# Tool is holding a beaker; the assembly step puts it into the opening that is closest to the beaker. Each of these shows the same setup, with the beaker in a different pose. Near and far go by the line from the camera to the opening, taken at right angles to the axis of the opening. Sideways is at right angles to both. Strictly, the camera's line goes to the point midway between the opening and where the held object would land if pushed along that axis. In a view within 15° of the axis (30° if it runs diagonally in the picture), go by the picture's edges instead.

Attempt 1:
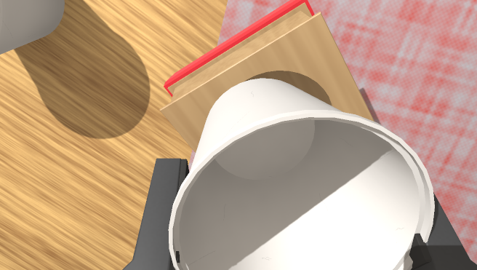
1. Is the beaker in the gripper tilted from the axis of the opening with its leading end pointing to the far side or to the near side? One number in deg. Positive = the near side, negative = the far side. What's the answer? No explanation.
-5

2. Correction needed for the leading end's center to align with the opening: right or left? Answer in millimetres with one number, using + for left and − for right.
-7.6
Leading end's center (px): [260, 132]

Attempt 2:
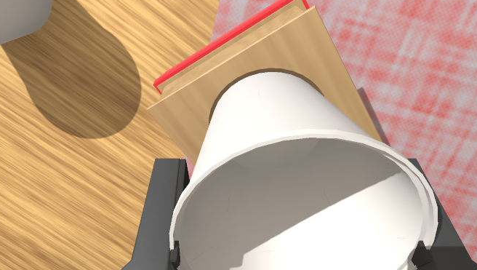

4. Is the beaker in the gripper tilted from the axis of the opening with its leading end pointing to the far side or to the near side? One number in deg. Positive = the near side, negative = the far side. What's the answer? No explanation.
0

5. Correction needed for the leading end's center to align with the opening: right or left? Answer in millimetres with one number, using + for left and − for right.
0.0
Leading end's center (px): [268, 125]

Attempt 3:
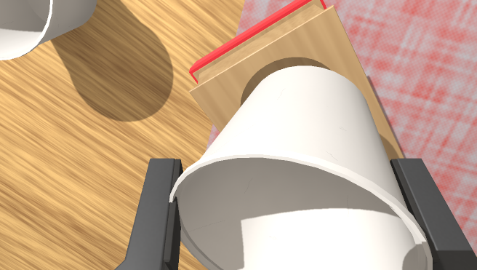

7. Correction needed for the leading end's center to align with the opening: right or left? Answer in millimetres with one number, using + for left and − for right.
3.7
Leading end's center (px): [305, 117]
